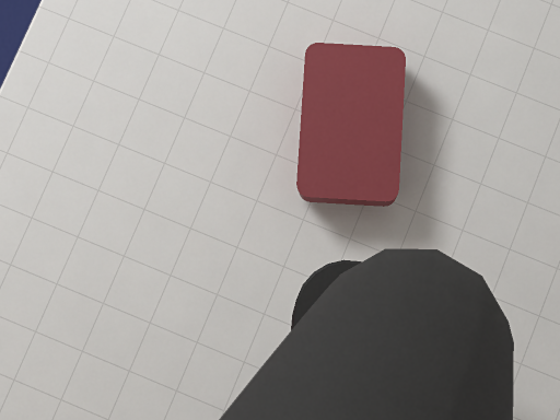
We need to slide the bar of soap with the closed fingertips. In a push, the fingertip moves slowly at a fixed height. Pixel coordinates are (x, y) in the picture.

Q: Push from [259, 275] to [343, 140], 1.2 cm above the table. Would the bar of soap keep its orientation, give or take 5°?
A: Yes.
